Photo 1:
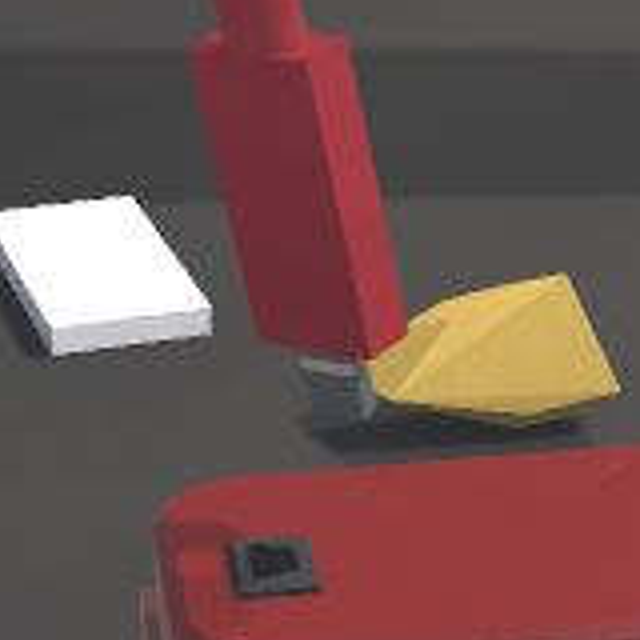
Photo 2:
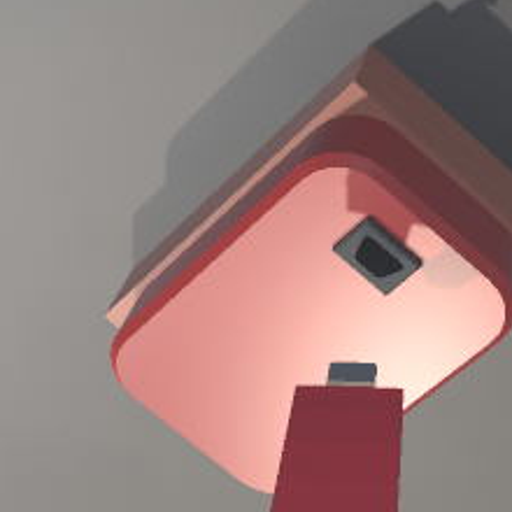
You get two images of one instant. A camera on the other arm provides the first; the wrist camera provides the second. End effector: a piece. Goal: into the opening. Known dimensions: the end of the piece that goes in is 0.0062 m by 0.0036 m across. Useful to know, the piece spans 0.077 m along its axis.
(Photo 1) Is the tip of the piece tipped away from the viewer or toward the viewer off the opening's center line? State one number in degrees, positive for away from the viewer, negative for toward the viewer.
1

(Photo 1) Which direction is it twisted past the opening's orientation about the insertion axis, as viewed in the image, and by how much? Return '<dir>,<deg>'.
counterclockwise,42

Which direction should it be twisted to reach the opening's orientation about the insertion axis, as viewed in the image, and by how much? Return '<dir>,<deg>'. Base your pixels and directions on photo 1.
clockwise,42

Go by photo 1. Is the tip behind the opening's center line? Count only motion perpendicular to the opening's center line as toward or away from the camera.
yes

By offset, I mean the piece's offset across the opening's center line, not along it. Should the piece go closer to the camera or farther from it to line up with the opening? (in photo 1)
Closer

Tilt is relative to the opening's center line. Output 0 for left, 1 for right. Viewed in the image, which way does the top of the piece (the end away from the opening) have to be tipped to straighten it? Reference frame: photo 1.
1

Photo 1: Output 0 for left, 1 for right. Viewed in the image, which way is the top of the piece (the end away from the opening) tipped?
0

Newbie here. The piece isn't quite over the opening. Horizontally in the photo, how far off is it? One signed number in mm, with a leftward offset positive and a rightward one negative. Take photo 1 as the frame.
-7 mm

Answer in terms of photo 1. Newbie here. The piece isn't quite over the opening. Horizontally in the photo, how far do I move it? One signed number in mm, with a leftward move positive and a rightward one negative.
+7 mm
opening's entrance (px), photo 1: (273, 560)
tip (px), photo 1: (349, 410)
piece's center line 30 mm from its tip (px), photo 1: (276, 88)
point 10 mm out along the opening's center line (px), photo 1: (267, 458)
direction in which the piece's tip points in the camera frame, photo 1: [0.16, 0.80, 0.57]
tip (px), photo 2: (353, 373)
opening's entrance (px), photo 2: (376, 259)
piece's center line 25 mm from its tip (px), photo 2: (337, 497)
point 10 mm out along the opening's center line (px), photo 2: (362, 304)
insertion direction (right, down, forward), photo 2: [0.13, -0.41, 0.90]
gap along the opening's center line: 11 mm
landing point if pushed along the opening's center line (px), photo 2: (368, 321)
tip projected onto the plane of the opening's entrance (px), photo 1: (353, 522)
